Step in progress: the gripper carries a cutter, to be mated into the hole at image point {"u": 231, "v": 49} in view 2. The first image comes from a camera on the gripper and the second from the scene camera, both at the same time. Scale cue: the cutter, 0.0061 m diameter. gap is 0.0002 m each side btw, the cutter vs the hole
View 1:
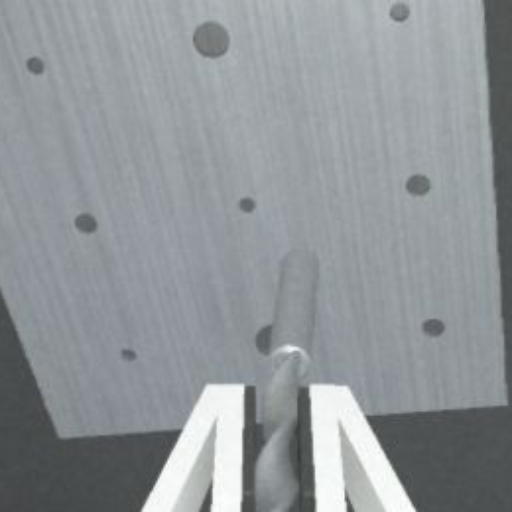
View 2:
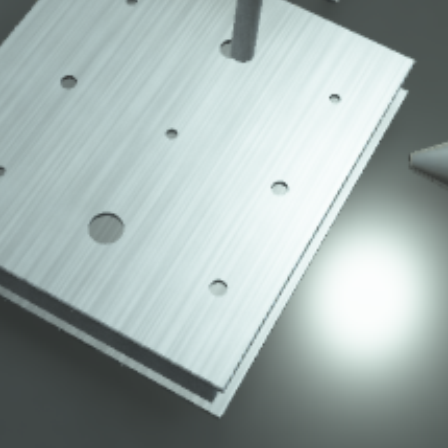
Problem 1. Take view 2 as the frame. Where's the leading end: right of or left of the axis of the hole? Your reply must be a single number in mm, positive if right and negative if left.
3.0
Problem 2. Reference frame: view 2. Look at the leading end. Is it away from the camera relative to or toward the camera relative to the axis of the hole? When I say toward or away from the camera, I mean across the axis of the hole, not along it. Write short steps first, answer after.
View 2: leading end at (242, 53), hole at (231, 49)
View 1: leading end at (300, 263), hole at (211, 40)
Let g be the gap along the axis, d the offset away from view 2's camera, and s the offset to the right in view 2
s ≈ 3.0 mm
In view 2 it looks -1.0 mm out along the axis: 0.6 g + 0.8 d - 0.01 s = -1.0
In view 1 it looks 26.1 mm out along the axis: 0.39 g - 0.51 d - 0.77 s = 26.1
Solving: g = 36.0 mm, d = -28.2 mm
Answer: Toward
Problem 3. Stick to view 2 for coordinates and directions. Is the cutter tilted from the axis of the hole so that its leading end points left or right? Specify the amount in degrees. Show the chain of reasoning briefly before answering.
Leading end at (242, 53)
20 mm back along its center line: (249, 3)
If it were straight, that would be at (247, 3)
The difference has a component of 2.4 px right
At about 4.23 px/mm, that's 2.4 / 4.23 = 0.6 mm
Its back end leans asin(0.6 / 20) = 2° that way, so its leading end points left
Answer: Left, 2°
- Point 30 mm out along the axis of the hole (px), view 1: (183, 114)
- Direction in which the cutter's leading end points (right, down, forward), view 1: [0.09, -0.61, 0.79]
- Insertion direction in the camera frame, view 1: [0.11, -0.63, 0.77]
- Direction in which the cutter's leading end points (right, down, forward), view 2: [-0.09, 0.67, 0.74]
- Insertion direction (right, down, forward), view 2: [-0.07, 0.66, 0.75]
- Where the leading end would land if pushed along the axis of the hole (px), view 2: (234, 135)
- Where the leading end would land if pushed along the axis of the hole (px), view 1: (315, 157)
